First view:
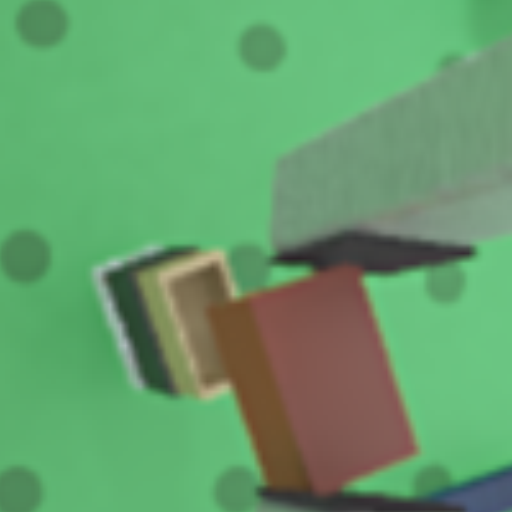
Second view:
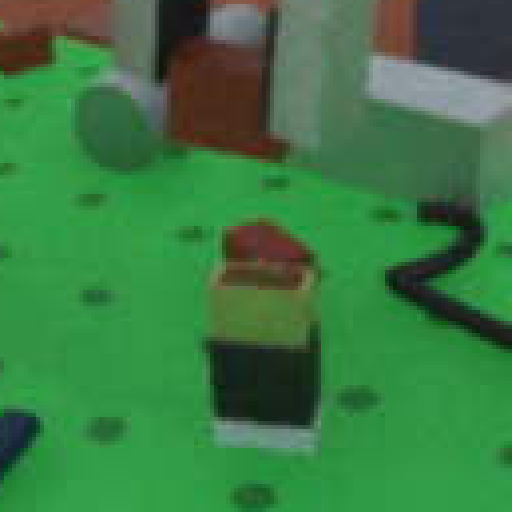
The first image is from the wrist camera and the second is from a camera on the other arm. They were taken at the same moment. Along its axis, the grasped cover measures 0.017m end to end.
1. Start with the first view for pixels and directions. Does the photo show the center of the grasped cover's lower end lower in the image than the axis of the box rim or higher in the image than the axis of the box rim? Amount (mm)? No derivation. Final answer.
5.4 mm lower

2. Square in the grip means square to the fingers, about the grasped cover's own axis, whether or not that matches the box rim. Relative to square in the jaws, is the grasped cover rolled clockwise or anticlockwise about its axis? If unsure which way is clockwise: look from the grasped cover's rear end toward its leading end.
Anticlockwise

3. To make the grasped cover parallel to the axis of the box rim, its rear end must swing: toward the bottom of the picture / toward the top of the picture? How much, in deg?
5° down
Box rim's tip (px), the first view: (211, 325)
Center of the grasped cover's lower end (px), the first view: (283, 380)
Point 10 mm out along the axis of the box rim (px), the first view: (234, 328)
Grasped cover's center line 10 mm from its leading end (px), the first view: (314, 379)
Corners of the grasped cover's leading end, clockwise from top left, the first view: (202, 308), (302, 274), (359, 448), (264, 488)
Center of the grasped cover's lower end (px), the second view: (233, 139)
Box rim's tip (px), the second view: (261, 277)
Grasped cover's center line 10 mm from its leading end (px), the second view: (235, 91)
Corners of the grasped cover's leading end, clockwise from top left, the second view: (188, 115), (298, 135), (281, 165), (165, 143)
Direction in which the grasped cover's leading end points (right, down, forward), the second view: [-0.13, 0.90, 0.42]
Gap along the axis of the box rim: 28.5 mm
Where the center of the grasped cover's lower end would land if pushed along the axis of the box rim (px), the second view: (239, 270)
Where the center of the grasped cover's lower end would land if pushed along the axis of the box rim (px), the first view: (211, 363)
